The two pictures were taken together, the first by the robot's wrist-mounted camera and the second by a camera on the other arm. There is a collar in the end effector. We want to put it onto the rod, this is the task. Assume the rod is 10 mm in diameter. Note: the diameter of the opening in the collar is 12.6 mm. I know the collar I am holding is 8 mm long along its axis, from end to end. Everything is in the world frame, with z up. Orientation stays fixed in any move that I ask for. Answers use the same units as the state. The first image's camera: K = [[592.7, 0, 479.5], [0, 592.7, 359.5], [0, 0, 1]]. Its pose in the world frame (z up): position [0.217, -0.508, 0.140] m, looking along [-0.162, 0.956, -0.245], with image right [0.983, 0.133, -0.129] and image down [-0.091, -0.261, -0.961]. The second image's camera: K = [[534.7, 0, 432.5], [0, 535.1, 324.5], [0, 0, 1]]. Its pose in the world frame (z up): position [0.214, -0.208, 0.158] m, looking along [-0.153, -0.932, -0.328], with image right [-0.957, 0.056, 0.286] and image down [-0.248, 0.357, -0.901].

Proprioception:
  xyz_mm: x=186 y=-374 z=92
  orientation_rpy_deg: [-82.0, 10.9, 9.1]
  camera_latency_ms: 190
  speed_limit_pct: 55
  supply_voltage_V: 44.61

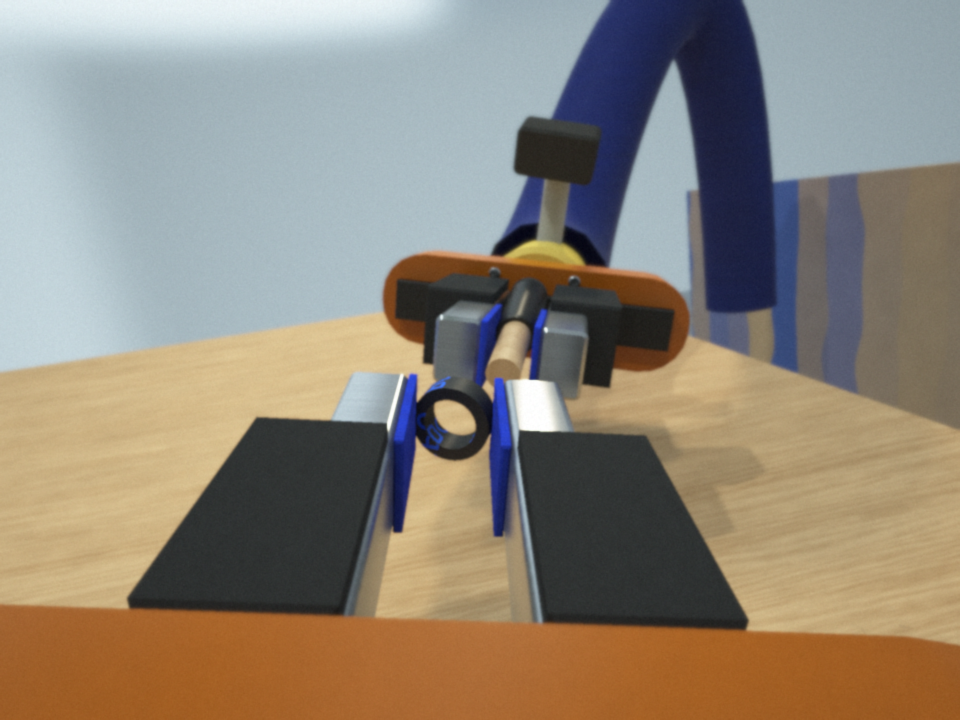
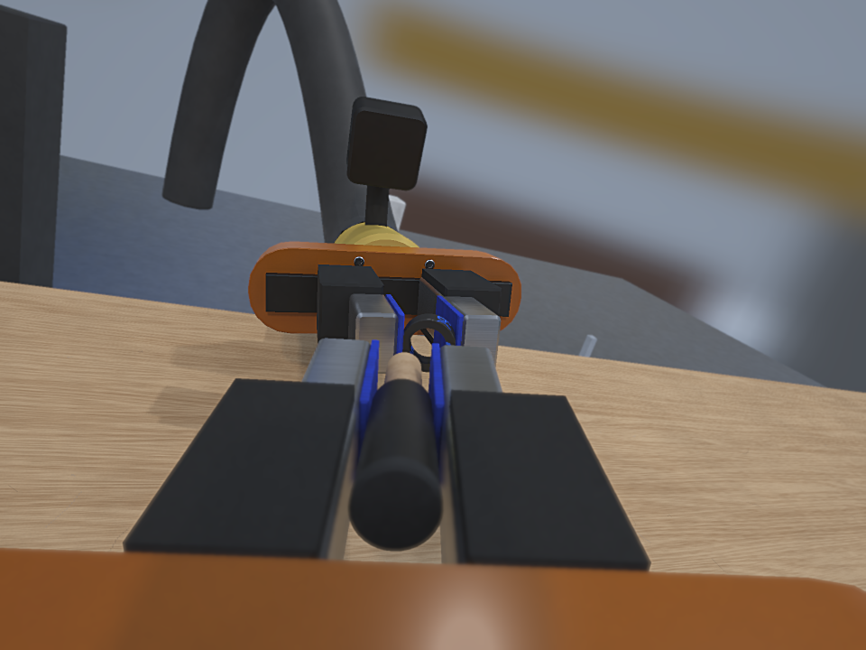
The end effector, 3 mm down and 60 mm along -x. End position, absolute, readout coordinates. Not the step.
x=126 y=-374 z=89
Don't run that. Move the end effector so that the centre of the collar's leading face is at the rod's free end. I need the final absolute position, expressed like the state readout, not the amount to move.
x=195 y=-349 z=93
